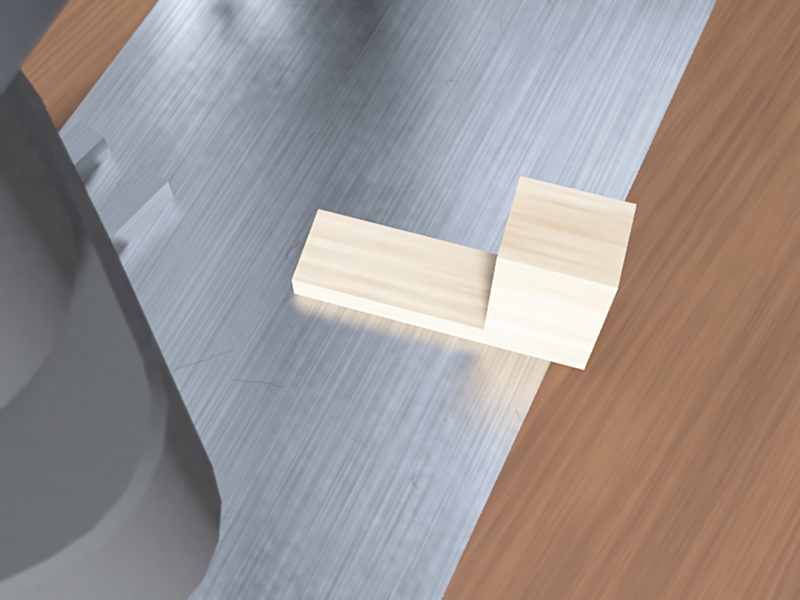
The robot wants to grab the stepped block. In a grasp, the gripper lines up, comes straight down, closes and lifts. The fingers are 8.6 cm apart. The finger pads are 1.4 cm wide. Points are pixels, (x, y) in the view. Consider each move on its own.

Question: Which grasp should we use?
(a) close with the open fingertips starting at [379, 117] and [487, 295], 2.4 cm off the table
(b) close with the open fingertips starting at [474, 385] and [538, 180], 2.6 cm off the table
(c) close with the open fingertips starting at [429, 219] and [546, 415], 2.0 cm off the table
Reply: (b)

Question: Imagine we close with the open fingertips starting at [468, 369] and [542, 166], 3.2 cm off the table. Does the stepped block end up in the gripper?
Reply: Yes.

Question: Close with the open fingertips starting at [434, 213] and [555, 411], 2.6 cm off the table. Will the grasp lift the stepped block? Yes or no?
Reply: No
